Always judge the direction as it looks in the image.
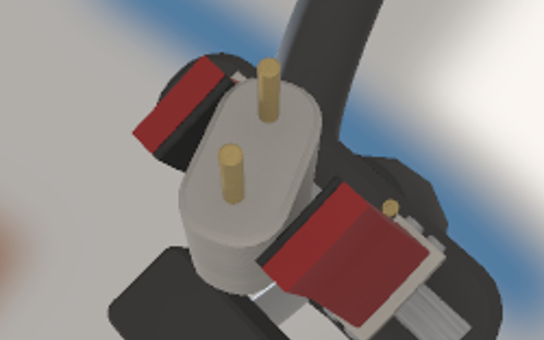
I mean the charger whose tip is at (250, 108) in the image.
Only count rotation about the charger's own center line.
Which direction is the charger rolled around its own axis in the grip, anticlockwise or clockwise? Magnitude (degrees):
Anticlockwise, 25.9°
